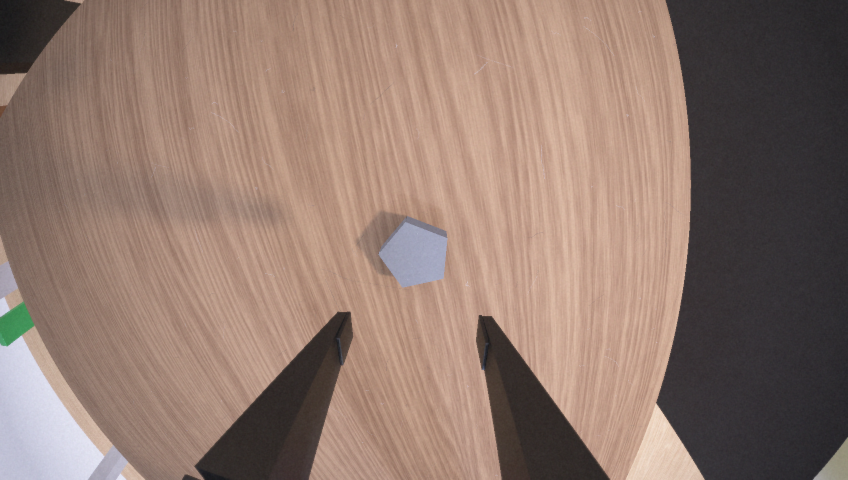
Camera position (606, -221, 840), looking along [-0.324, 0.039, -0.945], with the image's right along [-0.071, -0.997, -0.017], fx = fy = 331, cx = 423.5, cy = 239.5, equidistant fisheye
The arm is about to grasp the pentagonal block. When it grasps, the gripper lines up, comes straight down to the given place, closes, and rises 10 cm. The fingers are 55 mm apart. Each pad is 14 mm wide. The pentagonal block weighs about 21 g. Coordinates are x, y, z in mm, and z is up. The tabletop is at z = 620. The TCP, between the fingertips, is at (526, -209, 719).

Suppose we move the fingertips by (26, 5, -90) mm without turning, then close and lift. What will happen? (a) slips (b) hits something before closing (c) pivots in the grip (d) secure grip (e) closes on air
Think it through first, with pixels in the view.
Open fingertips: (367, 215) and (450, 217)
Their height above the table: 10 mm
Way in: clear.
The fingers overlap it by 6 mm from their tips.
They meet a corner or a slope.
That's too steep for friction to hold.
Answer: a

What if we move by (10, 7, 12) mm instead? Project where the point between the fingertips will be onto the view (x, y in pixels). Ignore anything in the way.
(392, 323)

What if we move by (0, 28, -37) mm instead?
(365, 290)

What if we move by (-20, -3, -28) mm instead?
(425, 329)

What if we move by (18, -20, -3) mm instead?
(458, 285)

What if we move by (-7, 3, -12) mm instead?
(410, 324)

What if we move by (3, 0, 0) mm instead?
(413, 321)

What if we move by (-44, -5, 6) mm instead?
(431, 405)

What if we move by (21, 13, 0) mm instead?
(378, 284)
